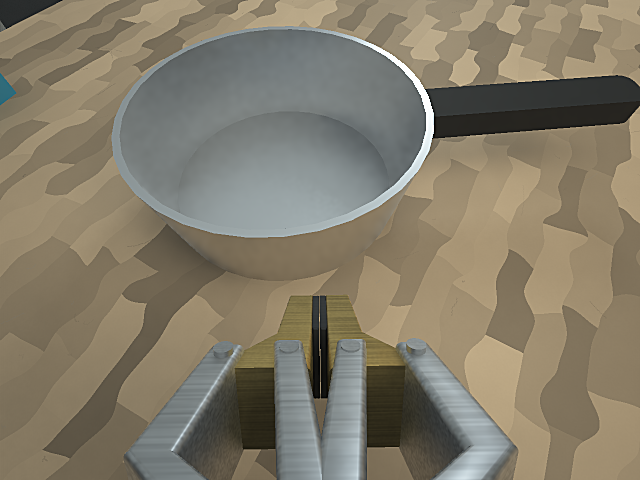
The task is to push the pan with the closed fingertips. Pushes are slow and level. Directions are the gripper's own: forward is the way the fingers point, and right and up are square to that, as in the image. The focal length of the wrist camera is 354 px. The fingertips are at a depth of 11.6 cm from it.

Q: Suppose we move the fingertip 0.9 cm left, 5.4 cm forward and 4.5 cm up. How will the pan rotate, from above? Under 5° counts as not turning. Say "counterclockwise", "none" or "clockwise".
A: none

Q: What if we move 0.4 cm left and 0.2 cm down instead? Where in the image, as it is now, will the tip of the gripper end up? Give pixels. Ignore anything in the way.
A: (306, 333)

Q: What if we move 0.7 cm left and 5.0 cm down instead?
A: (301, 446)
